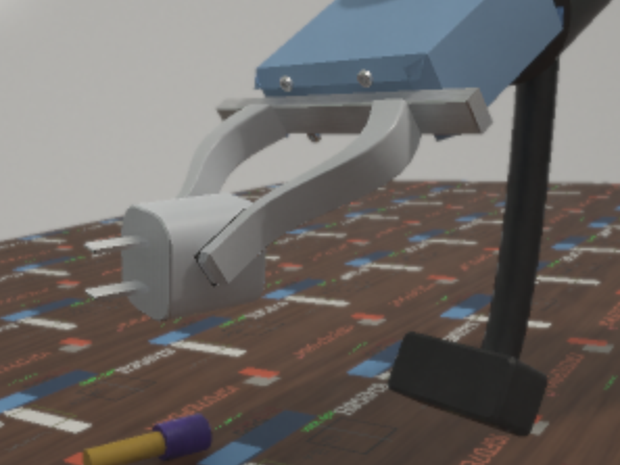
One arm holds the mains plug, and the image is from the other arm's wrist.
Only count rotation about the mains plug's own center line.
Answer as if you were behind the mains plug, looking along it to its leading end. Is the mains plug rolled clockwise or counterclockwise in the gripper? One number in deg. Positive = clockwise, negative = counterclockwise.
-8
